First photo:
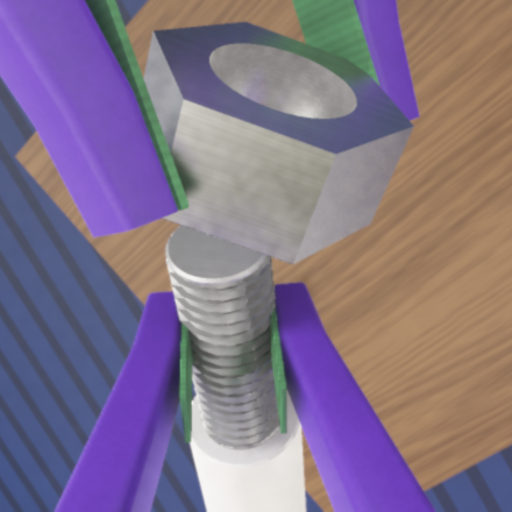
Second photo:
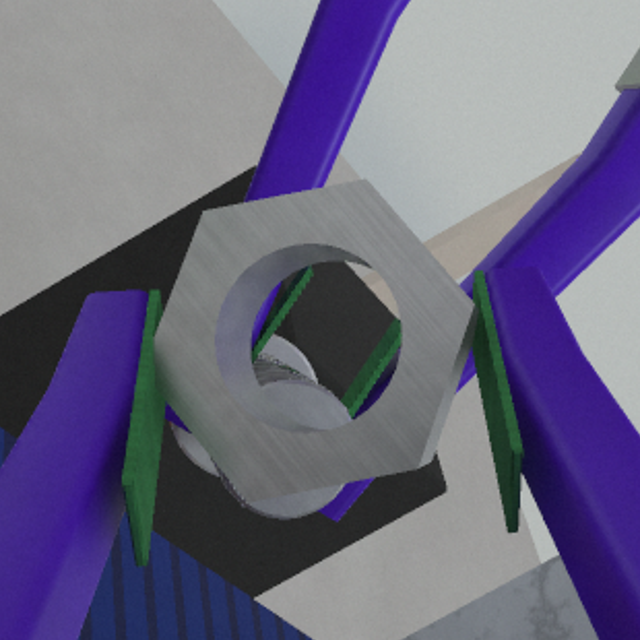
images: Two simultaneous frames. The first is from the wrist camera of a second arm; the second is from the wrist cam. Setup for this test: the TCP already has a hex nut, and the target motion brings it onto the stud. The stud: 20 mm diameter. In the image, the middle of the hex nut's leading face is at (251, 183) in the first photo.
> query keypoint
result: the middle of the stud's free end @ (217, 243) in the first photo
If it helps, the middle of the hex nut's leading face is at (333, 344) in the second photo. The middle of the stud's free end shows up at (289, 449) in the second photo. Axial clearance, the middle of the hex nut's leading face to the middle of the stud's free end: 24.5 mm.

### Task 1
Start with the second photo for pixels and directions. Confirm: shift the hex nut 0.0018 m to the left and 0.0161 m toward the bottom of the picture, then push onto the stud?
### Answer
Not yet. Tilt the hex nut's rear end 19° to the right and 7° toward the bottom of the picture, pivoting on its leading end. Then make that move, and push it straight on.
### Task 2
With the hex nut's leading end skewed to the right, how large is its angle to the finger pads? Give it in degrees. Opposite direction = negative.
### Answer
9
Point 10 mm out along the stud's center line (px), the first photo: (211, 201)
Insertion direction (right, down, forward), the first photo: [0.03, 0.74, 0.67]
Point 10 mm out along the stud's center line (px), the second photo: (300, 460)
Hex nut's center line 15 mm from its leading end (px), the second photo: (311, 337)
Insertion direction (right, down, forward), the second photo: [-0.30, 0.07, 0.95]
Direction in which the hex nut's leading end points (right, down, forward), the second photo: [0.03, 0.19, 0.98]
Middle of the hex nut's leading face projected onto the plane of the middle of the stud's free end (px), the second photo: (303, 332)
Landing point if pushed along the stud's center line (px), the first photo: (262, 296)
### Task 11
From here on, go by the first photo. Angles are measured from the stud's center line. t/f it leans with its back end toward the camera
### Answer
false
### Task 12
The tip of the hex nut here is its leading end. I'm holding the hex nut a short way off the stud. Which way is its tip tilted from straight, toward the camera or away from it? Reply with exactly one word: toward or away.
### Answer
toward
